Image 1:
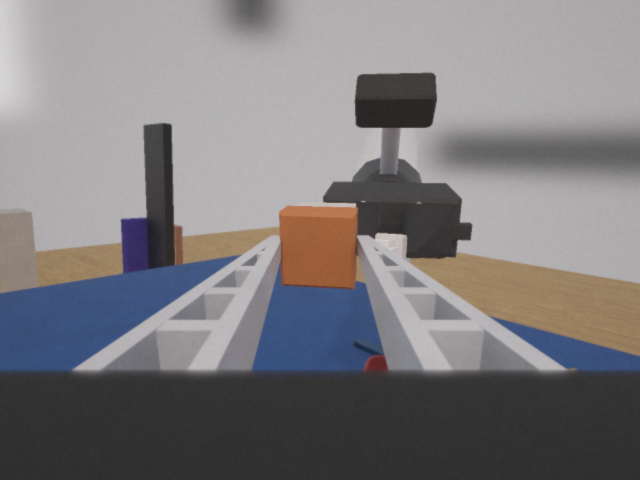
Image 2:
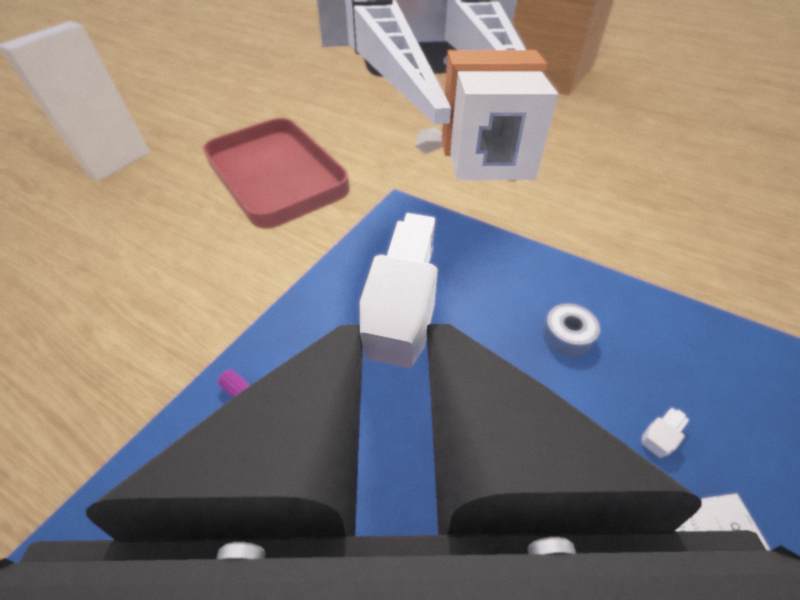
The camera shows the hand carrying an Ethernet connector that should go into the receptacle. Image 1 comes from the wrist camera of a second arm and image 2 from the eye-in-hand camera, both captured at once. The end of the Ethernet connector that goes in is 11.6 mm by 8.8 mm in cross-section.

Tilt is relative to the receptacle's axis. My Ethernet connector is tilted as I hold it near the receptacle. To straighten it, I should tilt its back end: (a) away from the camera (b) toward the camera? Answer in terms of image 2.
b

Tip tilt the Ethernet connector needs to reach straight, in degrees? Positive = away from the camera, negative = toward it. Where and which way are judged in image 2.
+9°

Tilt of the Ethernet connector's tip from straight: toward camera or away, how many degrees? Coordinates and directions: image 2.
Toward, 9°

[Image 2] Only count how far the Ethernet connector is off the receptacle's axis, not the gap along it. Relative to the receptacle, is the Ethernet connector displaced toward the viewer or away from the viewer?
Away from the viewer

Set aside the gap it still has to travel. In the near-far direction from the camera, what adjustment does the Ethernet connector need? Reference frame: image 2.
Move it nearer the camera.

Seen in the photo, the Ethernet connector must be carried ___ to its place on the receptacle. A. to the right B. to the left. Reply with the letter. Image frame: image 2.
A

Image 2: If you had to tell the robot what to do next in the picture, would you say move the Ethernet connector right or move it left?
I'd say move it right.

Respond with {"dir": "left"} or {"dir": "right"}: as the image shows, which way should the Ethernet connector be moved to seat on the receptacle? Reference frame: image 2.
{"dir": "right"}

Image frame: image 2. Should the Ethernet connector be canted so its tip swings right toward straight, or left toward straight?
Left
